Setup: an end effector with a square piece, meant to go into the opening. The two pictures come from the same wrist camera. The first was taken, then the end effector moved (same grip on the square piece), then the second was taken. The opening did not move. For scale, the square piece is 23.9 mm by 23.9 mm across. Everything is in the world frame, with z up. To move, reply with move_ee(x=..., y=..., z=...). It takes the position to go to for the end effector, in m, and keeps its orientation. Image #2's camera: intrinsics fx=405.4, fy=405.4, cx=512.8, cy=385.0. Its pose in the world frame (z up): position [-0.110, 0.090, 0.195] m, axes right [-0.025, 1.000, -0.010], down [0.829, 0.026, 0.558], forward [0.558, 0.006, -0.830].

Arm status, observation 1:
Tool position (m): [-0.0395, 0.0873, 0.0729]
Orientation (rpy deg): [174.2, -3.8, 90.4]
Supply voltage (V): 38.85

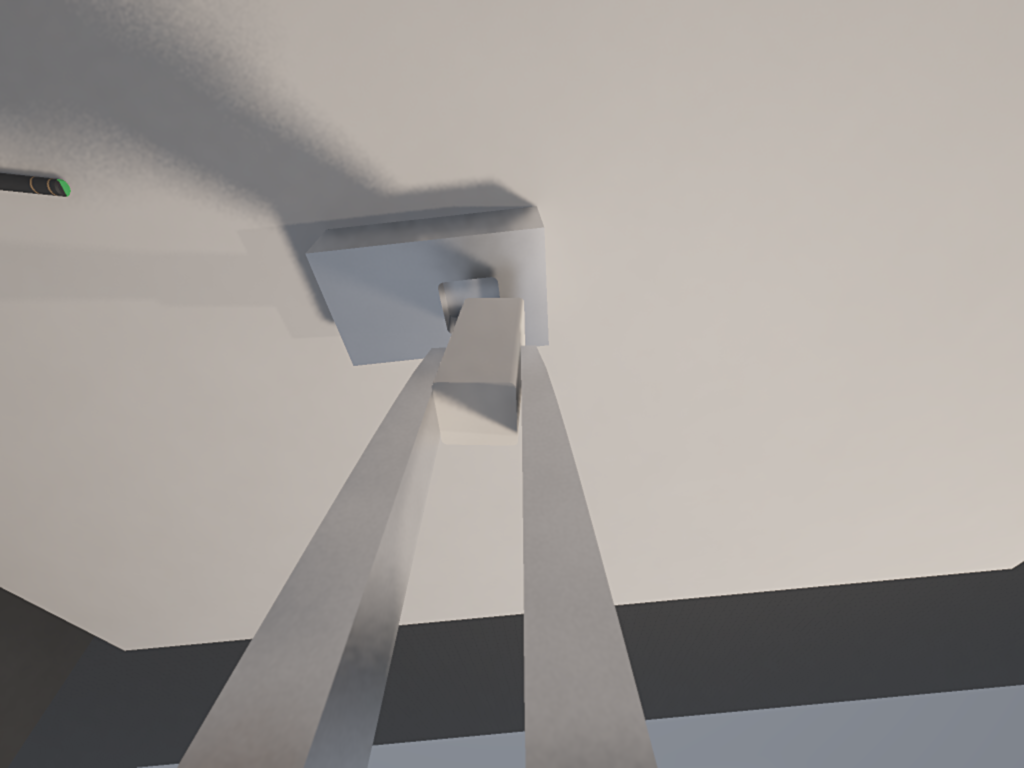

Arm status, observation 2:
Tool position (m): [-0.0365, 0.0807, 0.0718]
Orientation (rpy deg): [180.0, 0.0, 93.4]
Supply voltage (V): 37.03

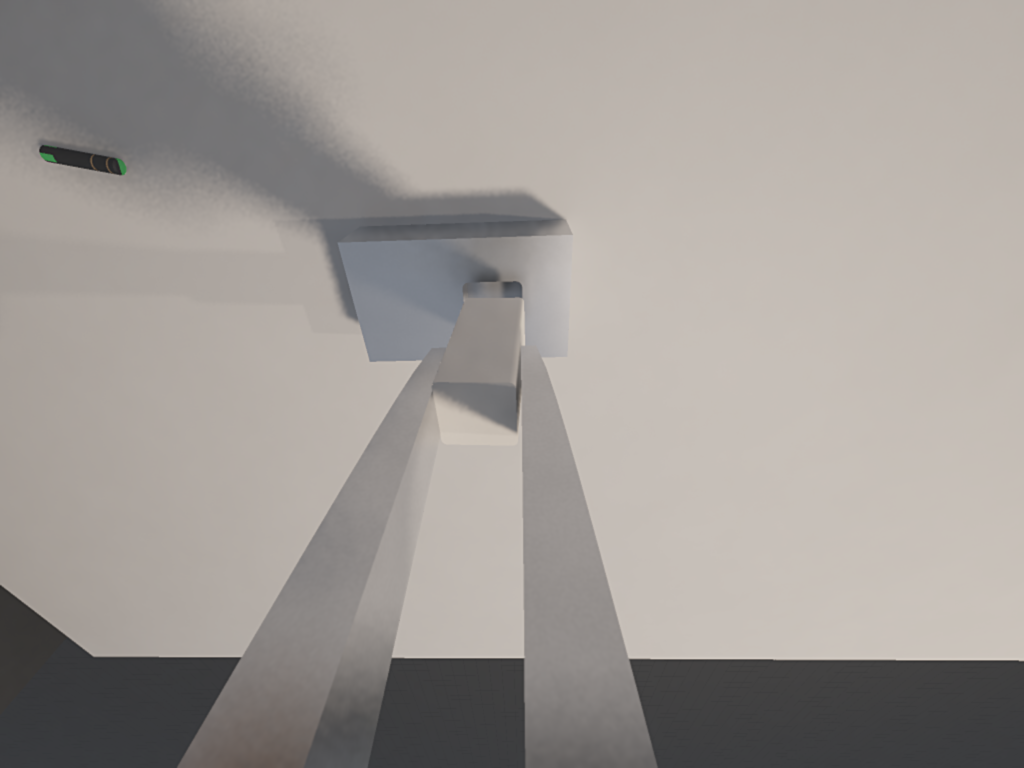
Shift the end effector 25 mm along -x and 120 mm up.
move_ee(x=-0.0615, y=0.0807, z=0.1918)

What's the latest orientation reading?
[180.0, 0.0, 93.4]

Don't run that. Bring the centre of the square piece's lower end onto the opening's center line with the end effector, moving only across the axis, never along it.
move_ee(x=-0.0367, y=0.0792, z=0.0718)
